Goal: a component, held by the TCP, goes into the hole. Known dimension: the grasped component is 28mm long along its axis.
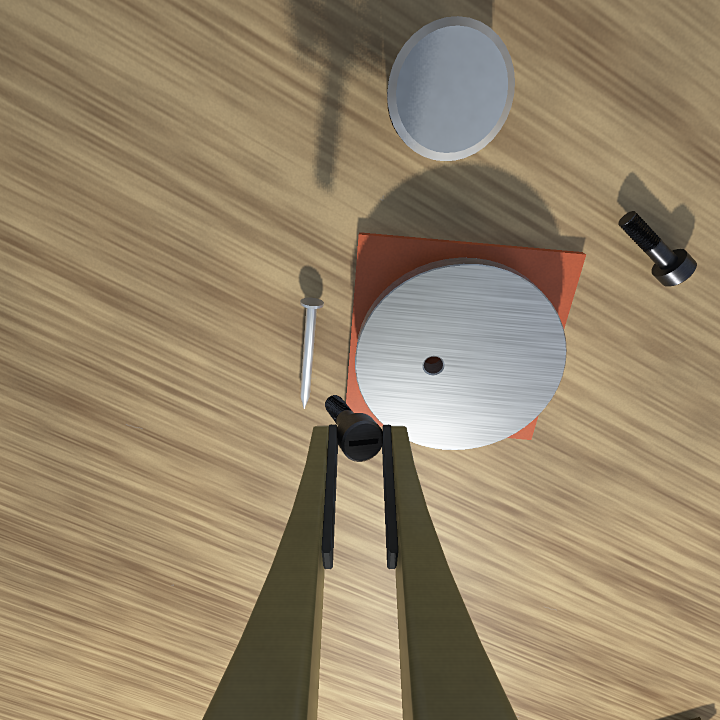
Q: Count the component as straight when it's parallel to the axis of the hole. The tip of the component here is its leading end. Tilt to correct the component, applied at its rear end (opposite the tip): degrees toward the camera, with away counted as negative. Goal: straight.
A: -10°

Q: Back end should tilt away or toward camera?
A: away

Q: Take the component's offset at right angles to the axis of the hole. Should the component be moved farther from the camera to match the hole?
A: No

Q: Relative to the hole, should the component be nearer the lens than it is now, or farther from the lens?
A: Nearer

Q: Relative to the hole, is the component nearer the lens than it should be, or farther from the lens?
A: Farther

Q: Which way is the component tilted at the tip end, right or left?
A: Left

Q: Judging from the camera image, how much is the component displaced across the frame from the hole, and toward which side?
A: 32.1 mm toward the left

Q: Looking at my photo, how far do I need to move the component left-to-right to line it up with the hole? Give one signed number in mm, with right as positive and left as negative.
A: +32.1 mm

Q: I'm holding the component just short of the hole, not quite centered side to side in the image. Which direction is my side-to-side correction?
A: Rightward.
